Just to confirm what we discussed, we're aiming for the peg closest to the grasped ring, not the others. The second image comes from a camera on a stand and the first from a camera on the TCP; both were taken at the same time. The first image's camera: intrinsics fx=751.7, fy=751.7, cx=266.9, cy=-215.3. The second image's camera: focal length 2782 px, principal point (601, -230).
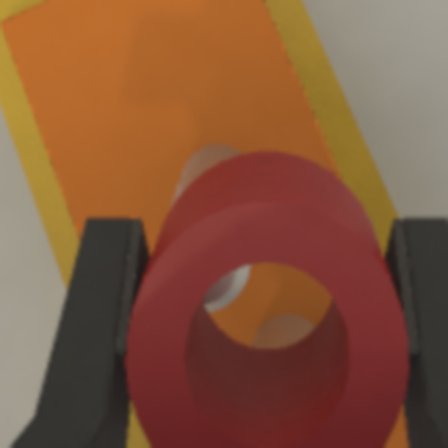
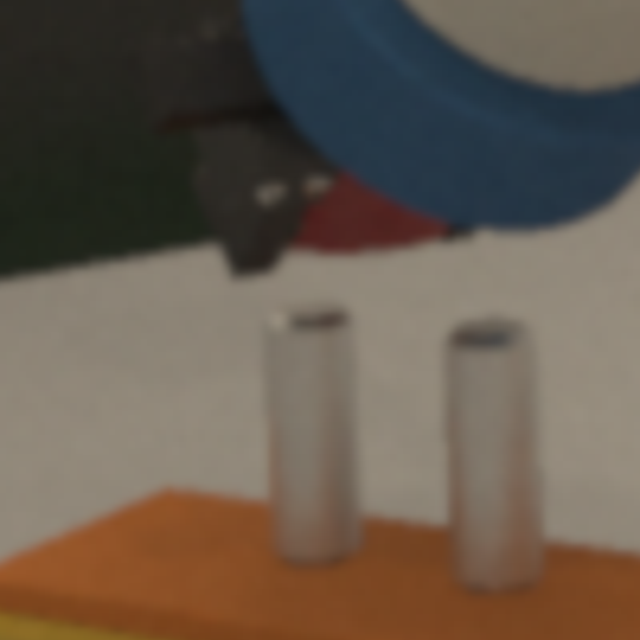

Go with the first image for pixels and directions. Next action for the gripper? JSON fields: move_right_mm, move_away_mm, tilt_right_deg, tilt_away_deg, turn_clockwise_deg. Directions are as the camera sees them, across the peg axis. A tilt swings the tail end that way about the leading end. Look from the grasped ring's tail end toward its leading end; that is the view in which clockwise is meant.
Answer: {"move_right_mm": -10.3, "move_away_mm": 4.1, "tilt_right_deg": 0, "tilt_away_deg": -2, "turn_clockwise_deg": 0}
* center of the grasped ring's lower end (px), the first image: (267, 273)
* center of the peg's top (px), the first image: (201, 264)
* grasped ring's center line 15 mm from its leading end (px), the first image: (267, 328)
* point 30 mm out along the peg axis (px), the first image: (180, 367)
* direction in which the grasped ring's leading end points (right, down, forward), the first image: [0.00, 0.17, 0.99]
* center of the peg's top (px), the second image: (309, 308)
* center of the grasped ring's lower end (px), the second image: (350, 232)
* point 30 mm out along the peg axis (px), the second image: (303, 134)
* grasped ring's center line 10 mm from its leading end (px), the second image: (349, 176)
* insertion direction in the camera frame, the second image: [0.03, 1.00, 0.03]
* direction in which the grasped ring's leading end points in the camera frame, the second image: [0.01, 1.00, 0.06]
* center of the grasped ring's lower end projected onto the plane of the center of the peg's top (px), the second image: (352, 296)
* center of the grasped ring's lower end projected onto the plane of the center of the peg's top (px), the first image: (267, 243)

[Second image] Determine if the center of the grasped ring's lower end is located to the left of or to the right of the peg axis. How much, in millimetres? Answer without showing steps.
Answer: 8 mm right
